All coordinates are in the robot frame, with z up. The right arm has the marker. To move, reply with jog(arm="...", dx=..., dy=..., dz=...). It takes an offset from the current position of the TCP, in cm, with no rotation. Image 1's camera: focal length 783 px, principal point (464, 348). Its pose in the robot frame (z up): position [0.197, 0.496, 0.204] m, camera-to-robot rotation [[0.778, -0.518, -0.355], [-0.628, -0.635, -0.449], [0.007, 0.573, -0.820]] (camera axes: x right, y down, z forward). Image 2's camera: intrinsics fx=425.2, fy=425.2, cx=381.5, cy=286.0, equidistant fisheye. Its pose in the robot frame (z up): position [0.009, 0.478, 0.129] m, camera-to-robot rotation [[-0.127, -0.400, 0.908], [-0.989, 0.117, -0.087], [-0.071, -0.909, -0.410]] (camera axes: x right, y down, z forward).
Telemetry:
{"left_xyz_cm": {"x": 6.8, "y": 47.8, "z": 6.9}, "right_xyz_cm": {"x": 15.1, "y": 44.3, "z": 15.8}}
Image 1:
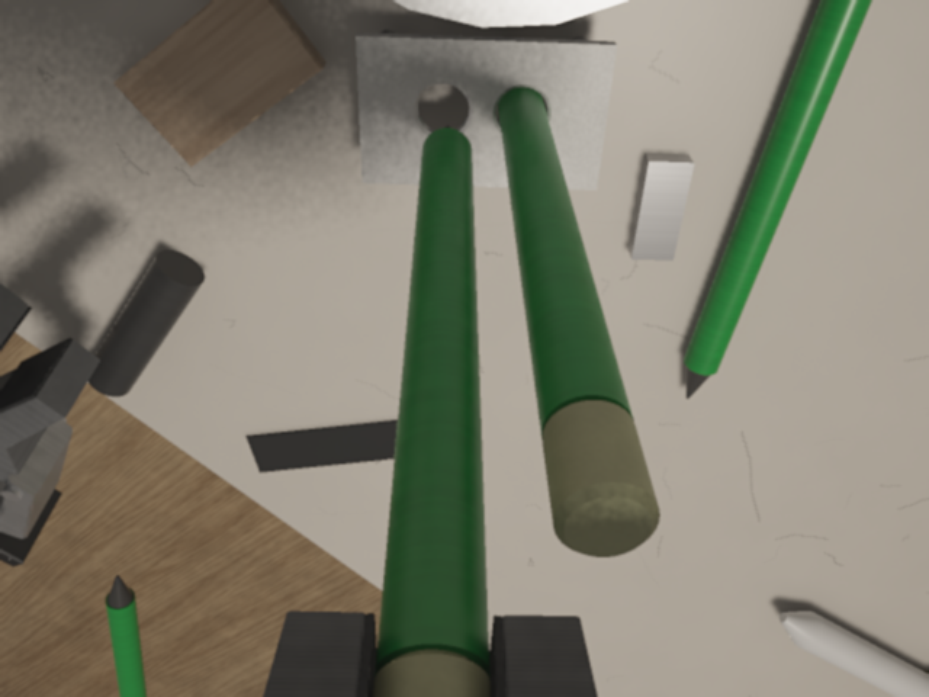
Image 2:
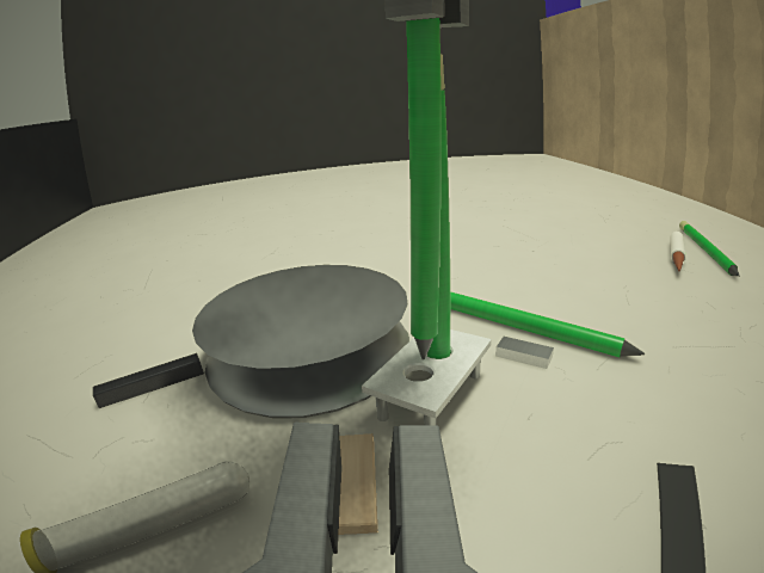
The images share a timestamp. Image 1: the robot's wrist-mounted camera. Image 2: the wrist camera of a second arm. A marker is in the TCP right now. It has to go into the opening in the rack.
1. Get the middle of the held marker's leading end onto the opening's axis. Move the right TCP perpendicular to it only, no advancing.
jog(arm="right", dx=0.0, dy=0.2, dz=0.0)
